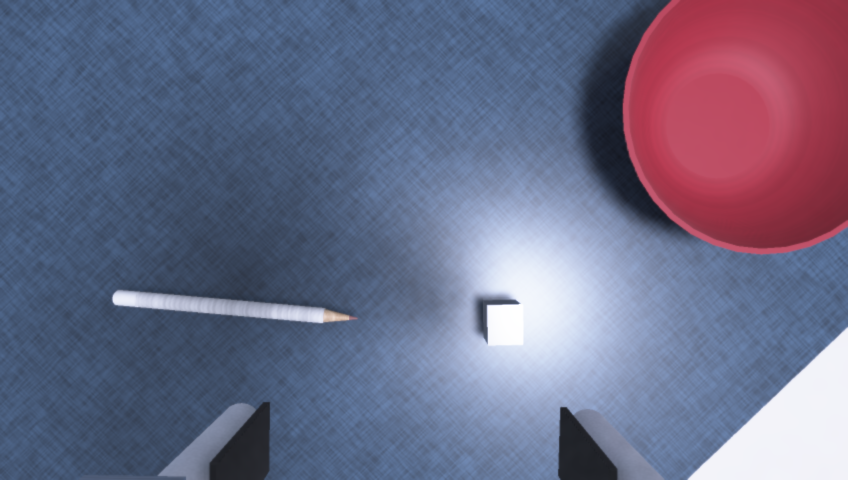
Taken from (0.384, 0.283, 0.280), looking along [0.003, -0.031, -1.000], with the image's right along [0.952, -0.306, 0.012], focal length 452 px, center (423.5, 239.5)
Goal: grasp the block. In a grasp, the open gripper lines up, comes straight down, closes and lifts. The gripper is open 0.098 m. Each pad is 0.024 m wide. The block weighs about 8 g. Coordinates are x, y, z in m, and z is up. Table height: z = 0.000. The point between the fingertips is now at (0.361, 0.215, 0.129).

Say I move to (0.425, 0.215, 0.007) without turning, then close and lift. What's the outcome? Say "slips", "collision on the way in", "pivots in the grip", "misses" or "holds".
holds

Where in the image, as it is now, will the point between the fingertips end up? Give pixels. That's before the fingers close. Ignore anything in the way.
(516, 312)

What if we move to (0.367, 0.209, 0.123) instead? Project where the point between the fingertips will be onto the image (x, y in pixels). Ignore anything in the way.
(438, 441)
